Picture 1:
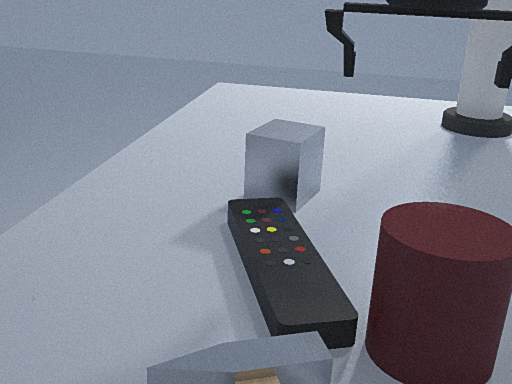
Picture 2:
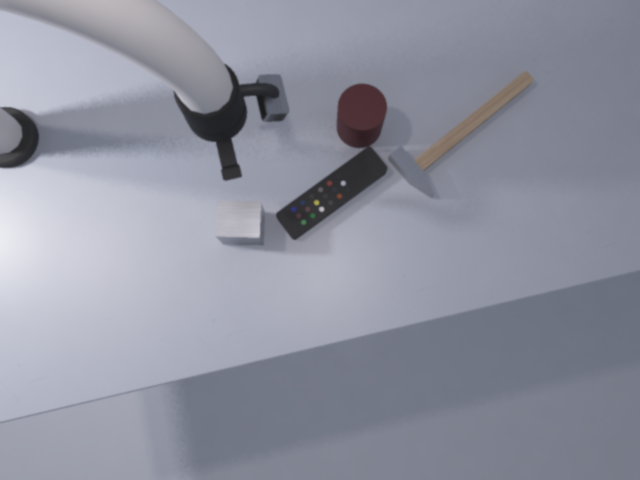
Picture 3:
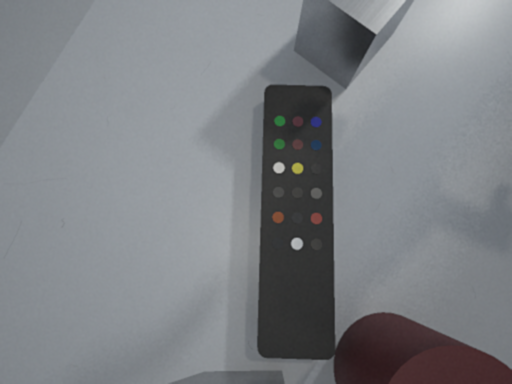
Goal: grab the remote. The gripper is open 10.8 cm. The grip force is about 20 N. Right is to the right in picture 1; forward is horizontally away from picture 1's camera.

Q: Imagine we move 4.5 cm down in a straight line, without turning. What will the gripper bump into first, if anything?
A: Nothing
